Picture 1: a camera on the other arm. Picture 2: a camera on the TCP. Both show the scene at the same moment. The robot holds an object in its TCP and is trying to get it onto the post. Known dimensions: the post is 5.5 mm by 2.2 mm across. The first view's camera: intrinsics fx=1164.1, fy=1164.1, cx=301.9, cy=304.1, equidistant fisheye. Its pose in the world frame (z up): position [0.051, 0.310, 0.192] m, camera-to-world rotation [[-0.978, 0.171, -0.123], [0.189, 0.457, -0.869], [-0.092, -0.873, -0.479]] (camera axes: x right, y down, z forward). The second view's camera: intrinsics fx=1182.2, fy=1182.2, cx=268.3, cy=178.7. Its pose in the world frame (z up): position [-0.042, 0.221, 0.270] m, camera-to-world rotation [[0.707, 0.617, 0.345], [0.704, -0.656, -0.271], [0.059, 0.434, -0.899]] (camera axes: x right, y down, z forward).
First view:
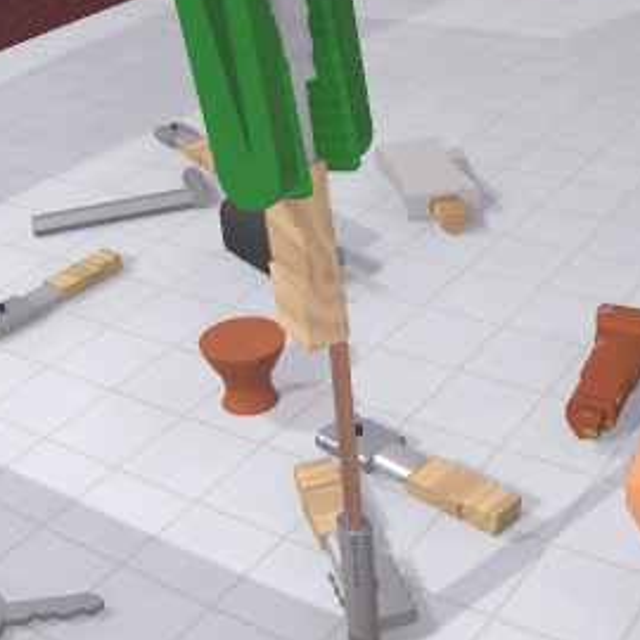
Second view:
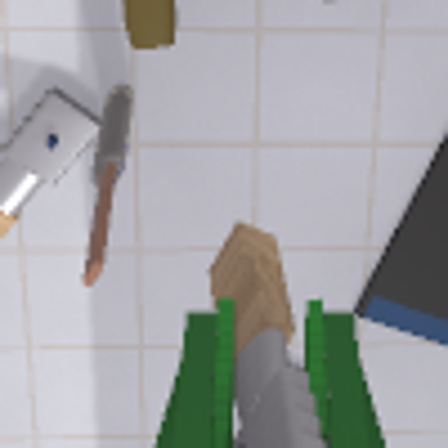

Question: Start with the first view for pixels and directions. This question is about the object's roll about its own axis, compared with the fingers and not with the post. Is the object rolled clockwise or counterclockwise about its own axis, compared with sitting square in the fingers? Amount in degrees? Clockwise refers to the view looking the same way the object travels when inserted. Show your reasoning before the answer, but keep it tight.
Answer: Across its leading end, its midline runs from x=293, y=340 to x=334, y=324
Square in the fingers, that would run from x=300, y=344 to x=326, y=320
So it's rolled about 28° clockwise
Answer: 28° clockwise

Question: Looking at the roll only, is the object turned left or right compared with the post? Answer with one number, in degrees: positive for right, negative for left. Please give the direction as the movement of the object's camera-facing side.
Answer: 3

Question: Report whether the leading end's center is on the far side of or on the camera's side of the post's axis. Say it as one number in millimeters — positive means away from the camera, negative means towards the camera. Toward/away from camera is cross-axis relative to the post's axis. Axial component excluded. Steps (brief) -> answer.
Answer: The first view: leading end at x=314, y=332, post at x=338, y=340
The second view: leading end at x=242, y=253, post at x=93, y=274
Let g be the gap along the axis, d the offset away from the first view's camera, and s the offset to the right in the first view
s ≈ -3.8 mm
In the first view it looks 1.6 mm out along the axis: 0.86 g + 0.51 d + 0.01 s = 1.6
In the second view it looks 23.2 mm across the axis (right is positive): -0.69 d - 0.73 s = 23.2
Solving: g = 19.5 mm, d = -29.6 mm
Answer: -29.6

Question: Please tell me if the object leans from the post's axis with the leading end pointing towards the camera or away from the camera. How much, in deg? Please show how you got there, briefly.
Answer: Leading end at x=314, y=332
20 mm back along its center line: x=297, y=214
If it were straight, that would be at x=301, y=212
The difference has a component of 1.6 px towards the camera
At about 2.84 px/mm, that's 1.6 / 2.84 = 0.6 mm
Its back end leans asin(0.6 / 20) = 2° that way, so its leading end points away from the camera
Answer: 2° away

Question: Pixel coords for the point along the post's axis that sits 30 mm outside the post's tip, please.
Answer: x=324, y=189

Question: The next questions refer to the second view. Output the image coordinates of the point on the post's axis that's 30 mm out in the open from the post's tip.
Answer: x=79, y=370

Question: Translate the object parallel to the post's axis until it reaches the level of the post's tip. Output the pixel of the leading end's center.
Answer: x=238, y=199

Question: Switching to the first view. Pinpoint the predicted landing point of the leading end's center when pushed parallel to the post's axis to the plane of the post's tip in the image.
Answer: x=324, y=436

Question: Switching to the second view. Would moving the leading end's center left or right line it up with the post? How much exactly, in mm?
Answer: 25.2 mm left

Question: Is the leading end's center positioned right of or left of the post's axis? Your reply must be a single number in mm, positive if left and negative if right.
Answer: -25.2
